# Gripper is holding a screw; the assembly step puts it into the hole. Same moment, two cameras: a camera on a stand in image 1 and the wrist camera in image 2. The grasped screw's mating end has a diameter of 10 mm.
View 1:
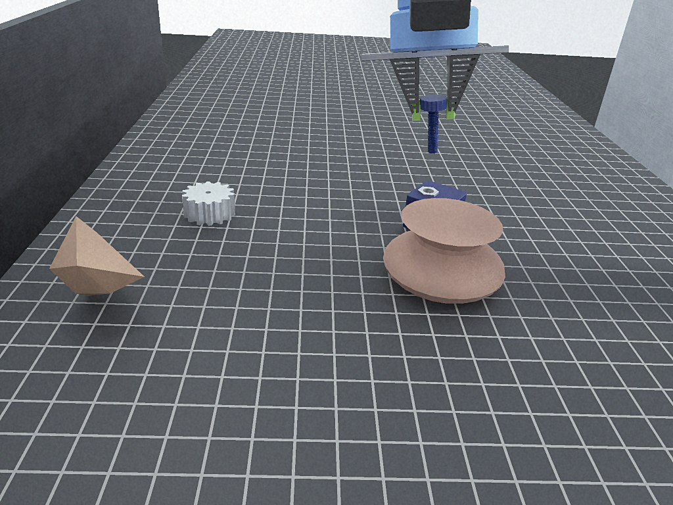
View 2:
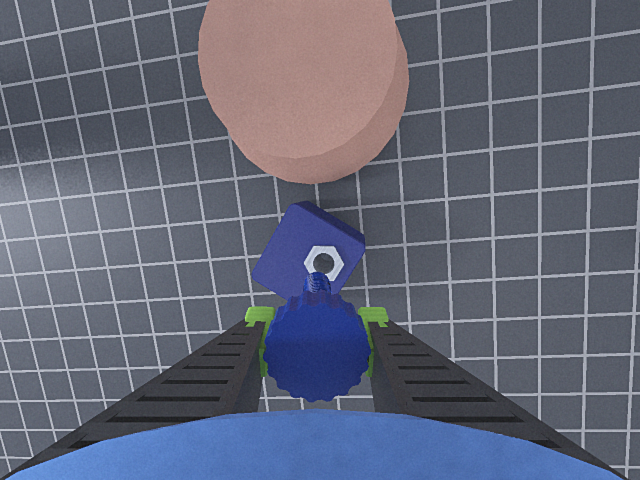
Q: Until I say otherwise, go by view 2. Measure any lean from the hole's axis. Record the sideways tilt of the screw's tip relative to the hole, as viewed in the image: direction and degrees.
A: Left, 8°
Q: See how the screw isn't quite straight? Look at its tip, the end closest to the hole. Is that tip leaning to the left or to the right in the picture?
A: Left
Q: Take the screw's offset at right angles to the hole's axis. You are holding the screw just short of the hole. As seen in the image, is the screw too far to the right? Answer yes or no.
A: Yes
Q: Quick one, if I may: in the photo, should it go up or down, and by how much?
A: Down, 2 mm
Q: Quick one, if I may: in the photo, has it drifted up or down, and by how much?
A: Up, 2 mm
